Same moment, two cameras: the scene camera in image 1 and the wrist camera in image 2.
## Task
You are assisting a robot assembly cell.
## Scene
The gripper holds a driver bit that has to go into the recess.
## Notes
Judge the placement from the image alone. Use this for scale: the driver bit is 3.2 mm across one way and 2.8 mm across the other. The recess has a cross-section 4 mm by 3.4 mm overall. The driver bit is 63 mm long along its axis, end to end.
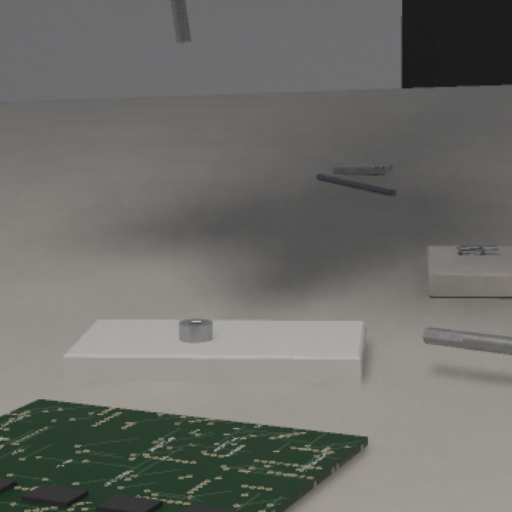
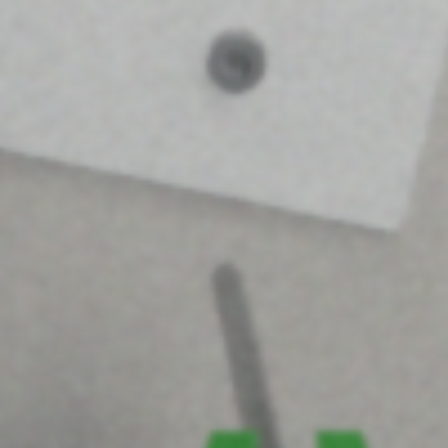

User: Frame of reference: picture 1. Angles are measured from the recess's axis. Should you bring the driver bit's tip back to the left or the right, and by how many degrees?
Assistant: The left, 7°
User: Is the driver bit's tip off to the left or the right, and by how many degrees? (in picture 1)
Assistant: The right, 7°
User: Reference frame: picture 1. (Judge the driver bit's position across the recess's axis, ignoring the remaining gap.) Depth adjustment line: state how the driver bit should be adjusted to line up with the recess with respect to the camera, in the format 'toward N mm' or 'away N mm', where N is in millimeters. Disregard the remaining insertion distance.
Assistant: toward 1.2 mm
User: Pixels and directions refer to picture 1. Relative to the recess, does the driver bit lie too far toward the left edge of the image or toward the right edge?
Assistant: It lies too far toward the left edge.
